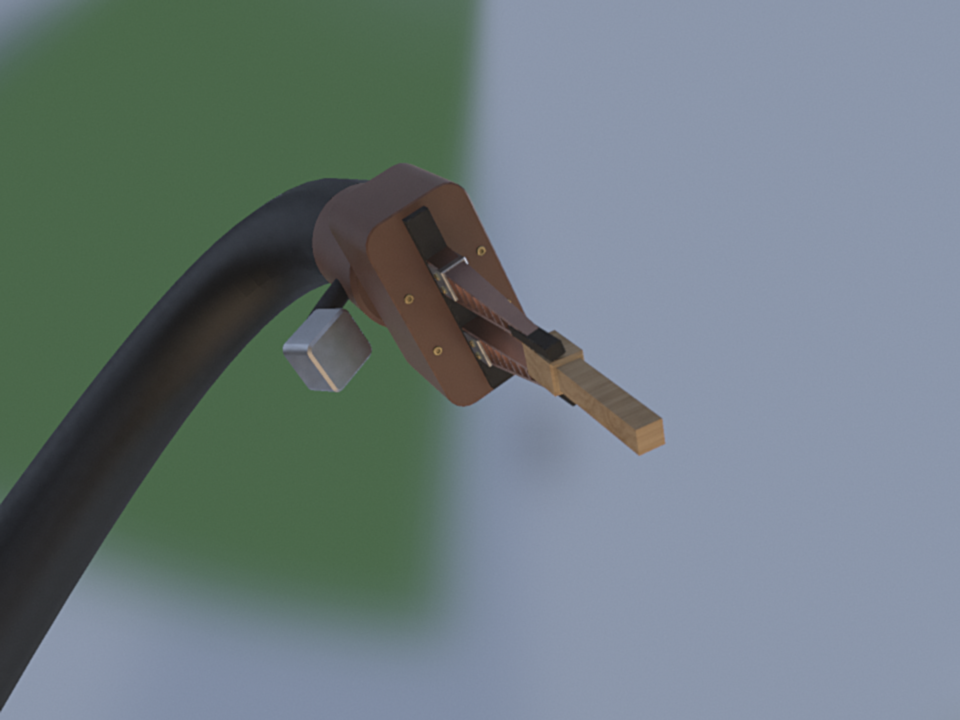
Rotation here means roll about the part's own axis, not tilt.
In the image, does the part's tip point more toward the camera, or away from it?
toward

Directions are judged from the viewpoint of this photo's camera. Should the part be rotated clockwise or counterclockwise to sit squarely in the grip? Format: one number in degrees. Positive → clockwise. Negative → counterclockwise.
-13

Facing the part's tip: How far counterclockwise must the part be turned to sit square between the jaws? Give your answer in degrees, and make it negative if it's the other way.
+13

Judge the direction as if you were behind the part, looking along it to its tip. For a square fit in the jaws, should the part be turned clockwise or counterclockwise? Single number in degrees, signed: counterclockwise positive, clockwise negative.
-13
